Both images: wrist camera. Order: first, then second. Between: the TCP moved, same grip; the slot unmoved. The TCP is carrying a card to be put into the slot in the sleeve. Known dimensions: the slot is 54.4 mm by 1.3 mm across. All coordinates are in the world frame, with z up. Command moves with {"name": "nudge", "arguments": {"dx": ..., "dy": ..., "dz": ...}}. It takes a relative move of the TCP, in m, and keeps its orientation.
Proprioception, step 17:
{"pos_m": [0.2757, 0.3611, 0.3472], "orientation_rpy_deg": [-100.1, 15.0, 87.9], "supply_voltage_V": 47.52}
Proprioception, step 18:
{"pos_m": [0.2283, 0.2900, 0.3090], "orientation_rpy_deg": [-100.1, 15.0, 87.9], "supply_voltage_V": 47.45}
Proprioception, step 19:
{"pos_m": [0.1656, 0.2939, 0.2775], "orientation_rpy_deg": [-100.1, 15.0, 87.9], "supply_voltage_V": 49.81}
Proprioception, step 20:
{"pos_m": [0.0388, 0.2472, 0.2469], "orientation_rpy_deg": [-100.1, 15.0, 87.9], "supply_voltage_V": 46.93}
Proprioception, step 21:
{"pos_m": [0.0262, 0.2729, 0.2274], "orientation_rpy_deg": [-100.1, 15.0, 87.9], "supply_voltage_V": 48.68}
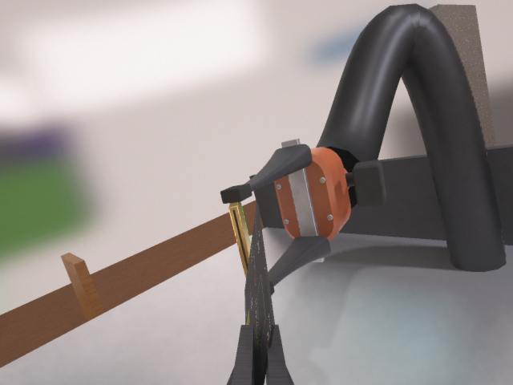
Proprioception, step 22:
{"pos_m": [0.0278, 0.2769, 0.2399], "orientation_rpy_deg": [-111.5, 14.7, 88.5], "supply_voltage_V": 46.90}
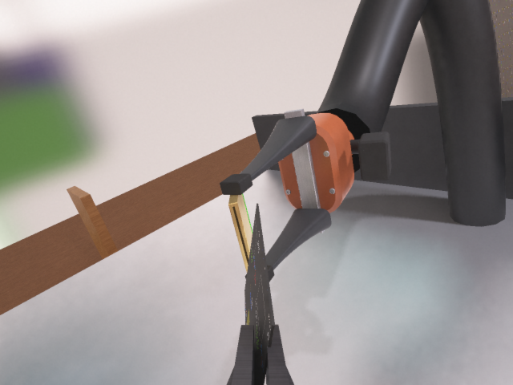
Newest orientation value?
[-111.5, 14.7, 88.5]
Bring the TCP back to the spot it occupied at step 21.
{"name": "nudge", "arguments": {"dx": -0.0016, "dy": -0.0040, "dz": -0.0125}}
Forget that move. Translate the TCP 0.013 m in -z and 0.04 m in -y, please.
{"name": "nudge", "arguments": {"dx": 0.0000, "dy": -0.0400, "dz": -0.0130}}
